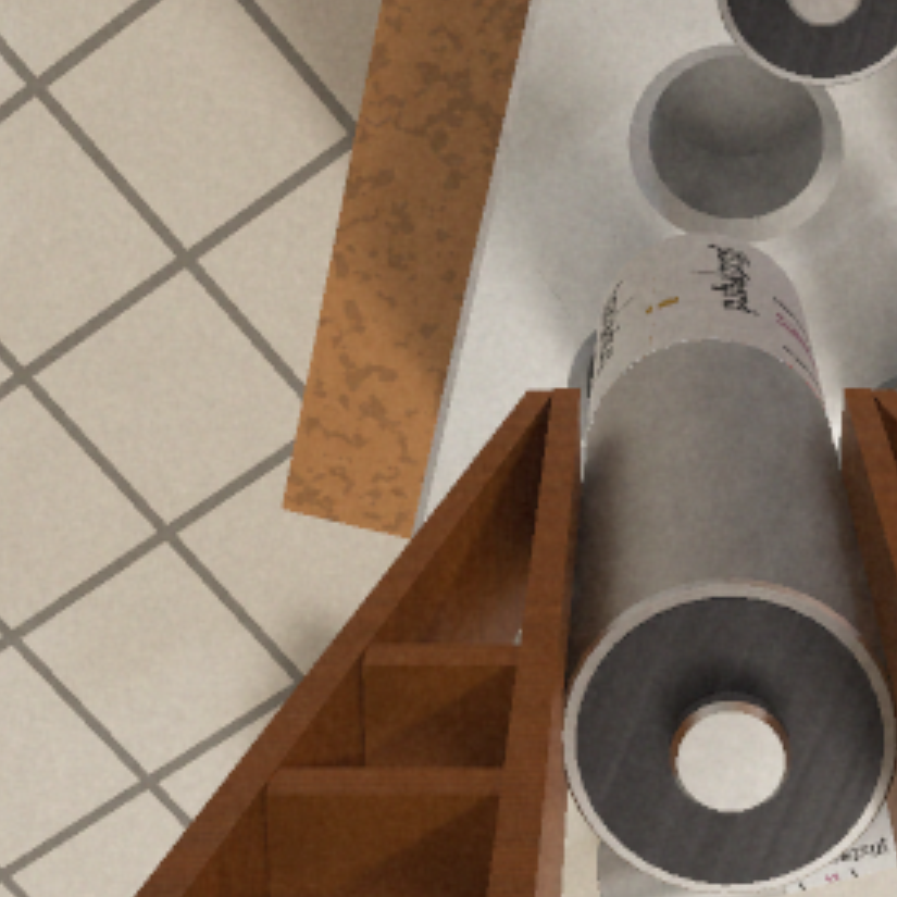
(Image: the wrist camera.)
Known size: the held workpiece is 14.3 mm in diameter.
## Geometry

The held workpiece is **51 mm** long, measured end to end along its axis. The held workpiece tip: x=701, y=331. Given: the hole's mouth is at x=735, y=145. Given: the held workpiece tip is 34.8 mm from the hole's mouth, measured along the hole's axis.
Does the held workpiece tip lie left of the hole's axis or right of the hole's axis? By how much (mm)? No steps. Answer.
Left, 2.1 mm
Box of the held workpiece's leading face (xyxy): [597, 231, 805, 429]
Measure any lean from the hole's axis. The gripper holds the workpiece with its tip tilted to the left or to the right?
The tip is tilted to the left.
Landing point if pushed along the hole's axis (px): x=712, y=144
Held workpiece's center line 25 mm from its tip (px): x=712, y=486
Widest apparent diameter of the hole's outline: 177 px
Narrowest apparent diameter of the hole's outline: 164 px
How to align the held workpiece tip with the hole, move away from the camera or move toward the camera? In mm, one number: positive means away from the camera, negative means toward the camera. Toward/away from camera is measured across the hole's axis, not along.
0.0
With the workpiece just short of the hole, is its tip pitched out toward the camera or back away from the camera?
Back away from the camera
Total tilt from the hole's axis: 8°
